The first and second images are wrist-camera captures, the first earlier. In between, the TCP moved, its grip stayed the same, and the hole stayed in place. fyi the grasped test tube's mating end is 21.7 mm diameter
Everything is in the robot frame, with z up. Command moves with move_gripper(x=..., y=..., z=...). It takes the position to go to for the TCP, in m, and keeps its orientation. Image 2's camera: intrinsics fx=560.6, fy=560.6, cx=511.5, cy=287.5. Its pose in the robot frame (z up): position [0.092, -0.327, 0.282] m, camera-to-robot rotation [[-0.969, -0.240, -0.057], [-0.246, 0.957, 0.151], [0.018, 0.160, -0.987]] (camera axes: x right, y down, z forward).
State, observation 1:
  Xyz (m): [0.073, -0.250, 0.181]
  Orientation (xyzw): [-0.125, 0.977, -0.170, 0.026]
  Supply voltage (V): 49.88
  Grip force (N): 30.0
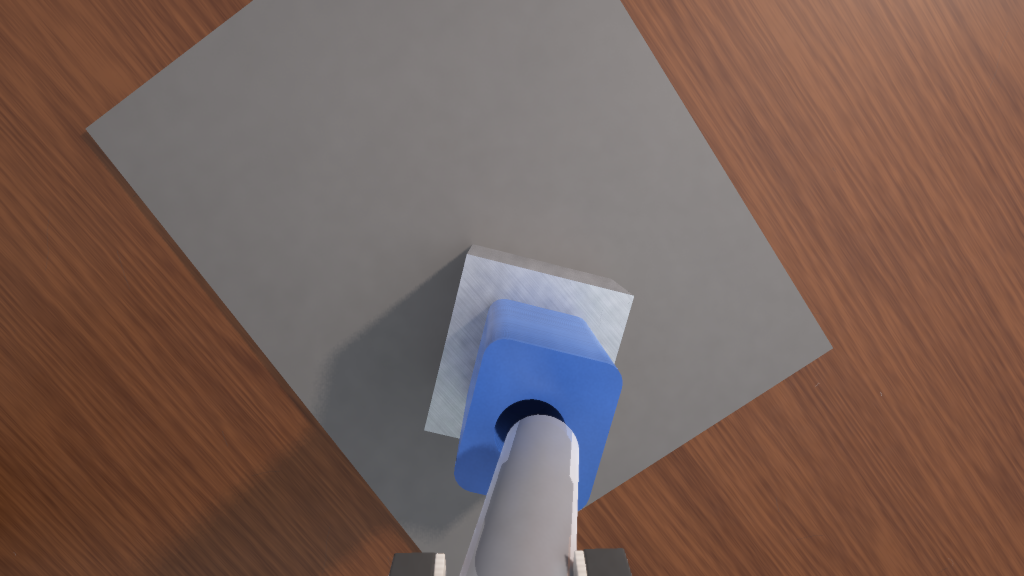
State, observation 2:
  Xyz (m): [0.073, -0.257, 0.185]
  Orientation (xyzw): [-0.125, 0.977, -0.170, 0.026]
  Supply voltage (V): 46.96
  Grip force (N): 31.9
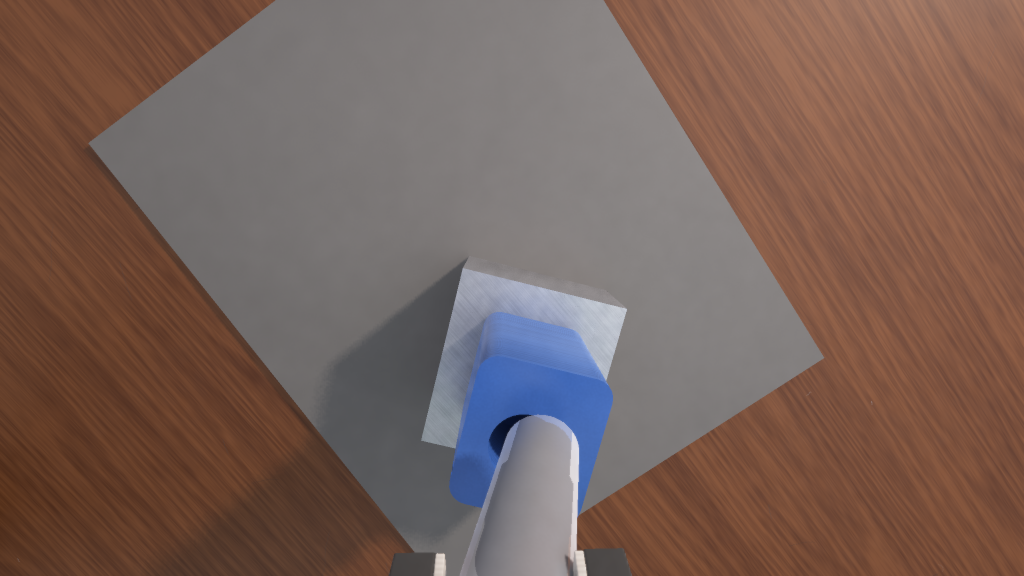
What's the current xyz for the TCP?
[0.073, -0.257, 0.185]
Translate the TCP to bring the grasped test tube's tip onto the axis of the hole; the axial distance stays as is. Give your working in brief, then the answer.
Now at [0.073, -0.257, 0.185]
Move by [0.003, 0.007, 0.000]
x: 0.073 + 0.003 = 0.076
y: -0.257 + 0.007 = -0.250
z: 0.185 + 0.000 = 0.185
Answer: move_gripper(x=0.076, y=-0.250, z=0.185)
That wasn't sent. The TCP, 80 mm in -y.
move_gripper(x=0.073, y=-0.337, z=0.185)
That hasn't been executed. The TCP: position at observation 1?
[0.073, -0.250, 0.181]
